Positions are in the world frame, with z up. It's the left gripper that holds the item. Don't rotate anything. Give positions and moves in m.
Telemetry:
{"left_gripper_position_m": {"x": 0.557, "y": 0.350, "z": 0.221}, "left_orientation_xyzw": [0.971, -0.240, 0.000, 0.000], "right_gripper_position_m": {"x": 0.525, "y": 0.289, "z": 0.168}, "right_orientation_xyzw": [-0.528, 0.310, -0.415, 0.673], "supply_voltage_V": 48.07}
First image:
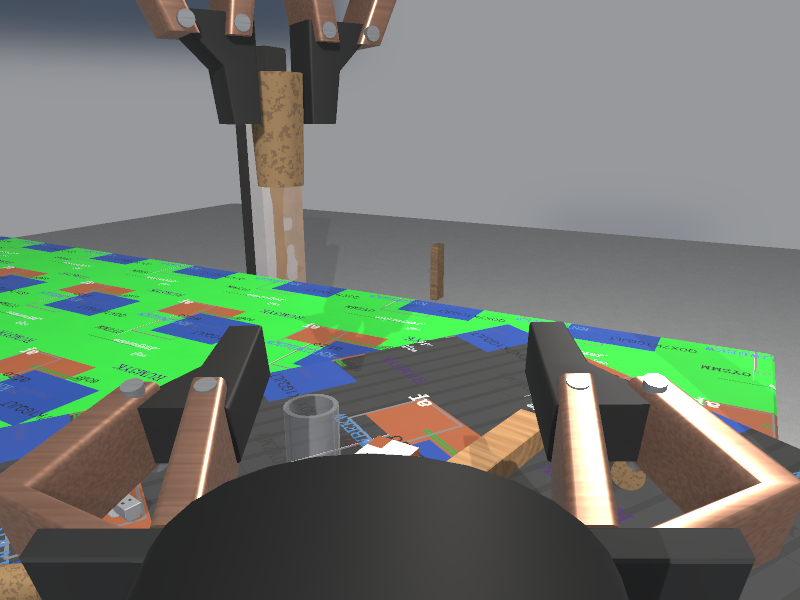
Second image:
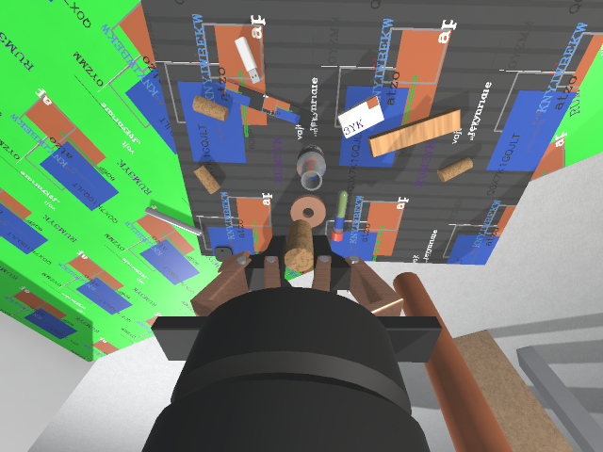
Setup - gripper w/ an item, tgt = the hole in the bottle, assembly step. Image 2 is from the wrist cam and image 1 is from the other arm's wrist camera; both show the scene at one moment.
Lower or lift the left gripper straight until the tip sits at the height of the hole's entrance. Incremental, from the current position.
{"x": 0.000, "y": 0.000, "z": -0.082}
